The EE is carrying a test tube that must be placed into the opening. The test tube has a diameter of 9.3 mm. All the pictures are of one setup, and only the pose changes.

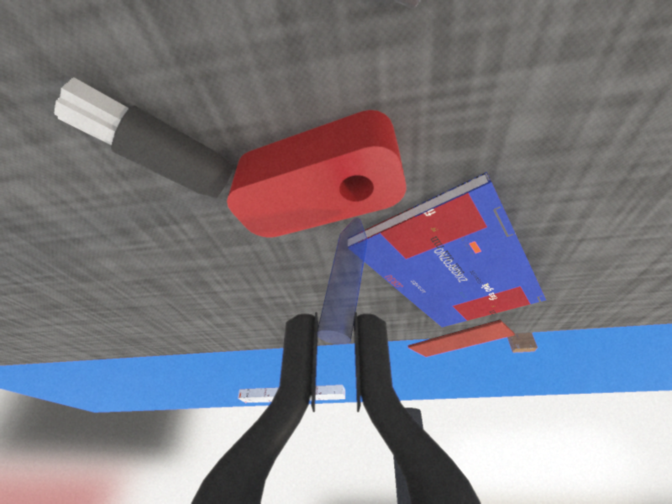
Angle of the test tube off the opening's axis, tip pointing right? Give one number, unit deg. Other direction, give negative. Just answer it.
11
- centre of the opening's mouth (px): (356,188)
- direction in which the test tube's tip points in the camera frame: [0.19, -0.80, 0.57]

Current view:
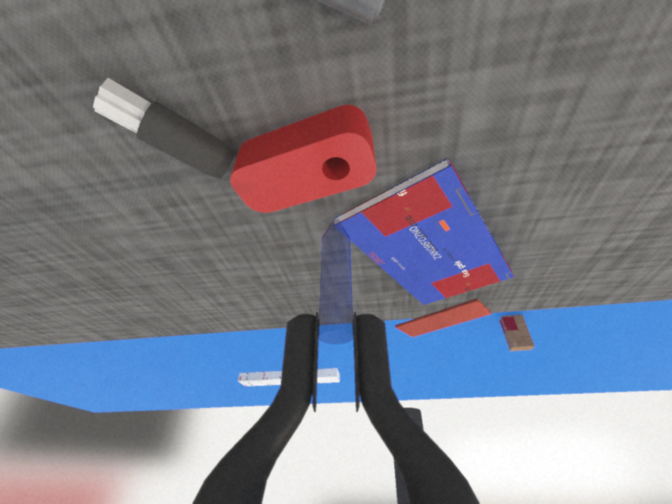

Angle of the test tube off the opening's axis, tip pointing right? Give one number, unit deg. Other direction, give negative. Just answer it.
0

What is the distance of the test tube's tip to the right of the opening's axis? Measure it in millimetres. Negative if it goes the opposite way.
0.0
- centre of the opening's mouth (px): (336,169)
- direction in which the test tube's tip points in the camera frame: [0.00, -0.79, 0.61]

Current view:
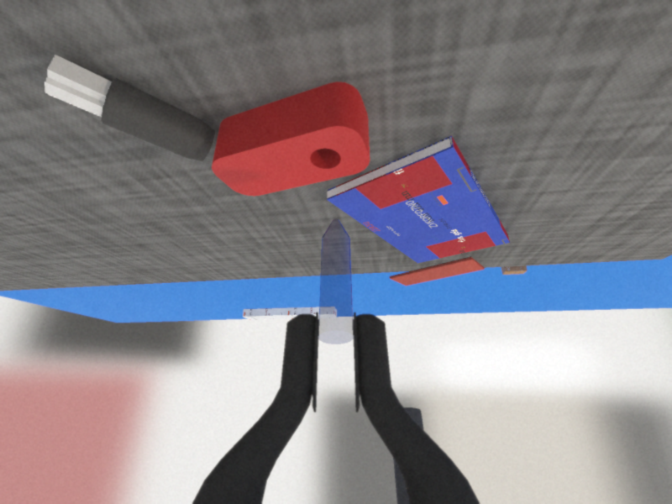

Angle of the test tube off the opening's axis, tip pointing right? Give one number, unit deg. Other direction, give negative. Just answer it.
0

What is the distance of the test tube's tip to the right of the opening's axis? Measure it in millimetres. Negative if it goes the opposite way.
4.1
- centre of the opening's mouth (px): (325,159)
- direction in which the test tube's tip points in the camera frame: [0.00, -0.79, 0.61]
